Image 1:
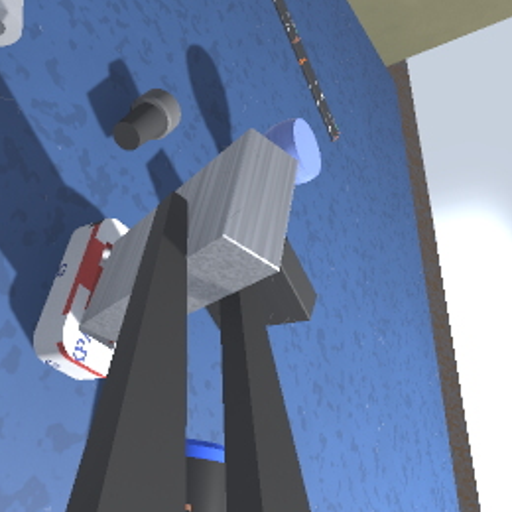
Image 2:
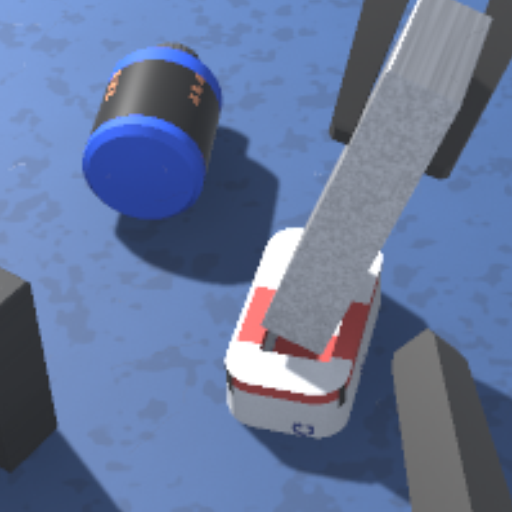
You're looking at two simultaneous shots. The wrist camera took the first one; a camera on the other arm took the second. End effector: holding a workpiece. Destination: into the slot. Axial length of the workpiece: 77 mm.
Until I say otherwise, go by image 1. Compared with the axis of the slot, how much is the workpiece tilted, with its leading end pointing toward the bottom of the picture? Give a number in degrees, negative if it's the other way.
11
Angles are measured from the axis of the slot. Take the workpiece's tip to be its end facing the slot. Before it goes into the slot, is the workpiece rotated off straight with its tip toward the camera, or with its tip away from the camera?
It's rotated with its tip away from the camera.
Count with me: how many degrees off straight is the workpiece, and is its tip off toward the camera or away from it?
17 degrees, away from the camera.
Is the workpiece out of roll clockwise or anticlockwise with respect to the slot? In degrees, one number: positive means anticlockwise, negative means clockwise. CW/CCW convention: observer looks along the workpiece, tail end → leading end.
-3
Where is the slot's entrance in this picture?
[110, 294]
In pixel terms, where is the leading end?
[117, 292]
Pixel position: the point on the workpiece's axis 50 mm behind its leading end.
[199, 237]
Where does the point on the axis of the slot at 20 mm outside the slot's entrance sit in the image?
[154, 284]
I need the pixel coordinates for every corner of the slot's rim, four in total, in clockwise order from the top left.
[107, 241], [137, 264], [113, 350], [77, 329]
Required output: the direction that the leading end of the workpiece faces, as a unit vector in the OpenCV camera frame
[-0.54, 0.38, 0.75]
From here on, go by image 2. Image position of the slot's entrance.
[310, 304]
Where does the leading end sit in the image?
[310, 295]
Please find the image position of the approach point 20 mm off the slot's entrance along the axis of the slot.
[309, 240]
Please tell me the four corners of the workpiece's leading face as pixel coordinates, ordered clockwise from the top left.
[300, 237], [357, 265], [320, 356], [259, 327]
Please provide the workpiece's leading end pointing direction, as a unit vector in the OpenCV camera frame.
[-0.28, 0.68, 0.68]
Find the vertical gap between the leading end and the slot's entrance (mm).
3 mm
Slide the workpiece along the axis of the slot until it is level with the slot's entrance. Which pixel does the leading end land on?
[310, 305]
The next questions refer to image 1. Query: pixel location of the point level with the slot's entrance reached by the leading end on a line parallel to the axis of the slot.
[110, 293]
